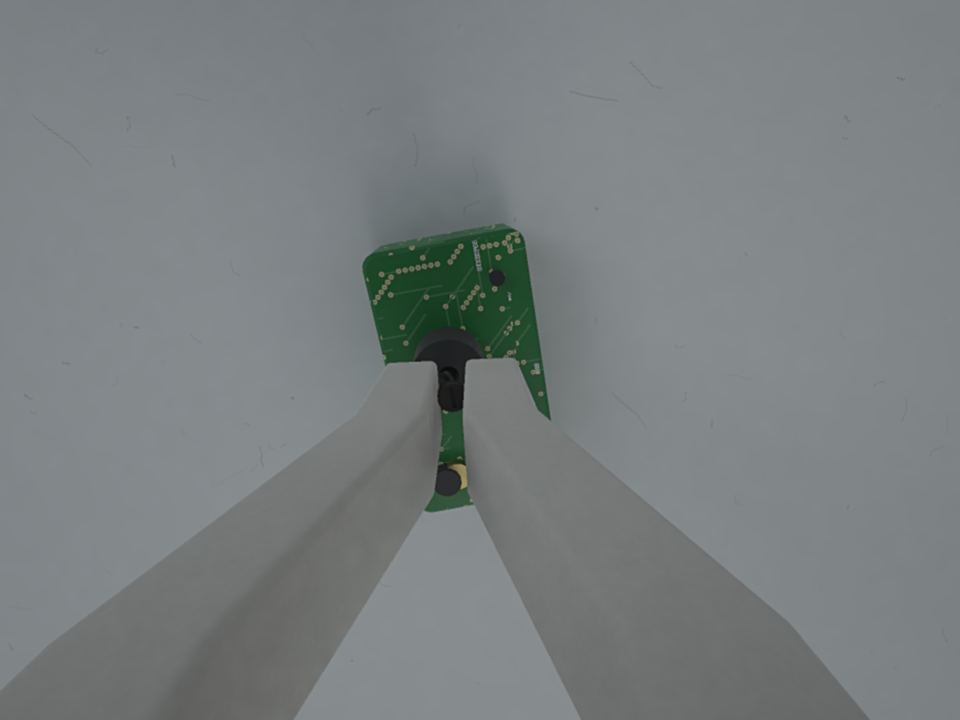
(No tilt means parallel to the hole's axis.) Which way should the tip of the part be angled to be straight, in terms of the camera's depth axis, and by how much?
Toward the camera, 7.1°
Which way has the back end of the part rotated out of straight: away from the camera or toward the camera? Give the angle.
Toward the camera, 7.1°
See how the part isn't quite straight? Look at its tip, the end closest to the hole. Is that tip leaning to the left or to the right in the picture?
Left
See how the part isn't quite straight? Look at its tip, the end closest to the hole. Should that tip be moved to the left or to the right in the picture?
Right
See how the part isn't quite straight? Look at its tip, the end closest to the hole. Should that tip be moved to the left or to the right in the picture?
Right
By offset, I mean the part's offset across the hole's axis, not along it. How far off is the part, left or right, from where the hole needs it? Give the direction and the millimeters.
0.6 mm left
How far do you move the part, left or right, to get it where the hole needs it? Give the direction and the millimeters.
0.6 mm right
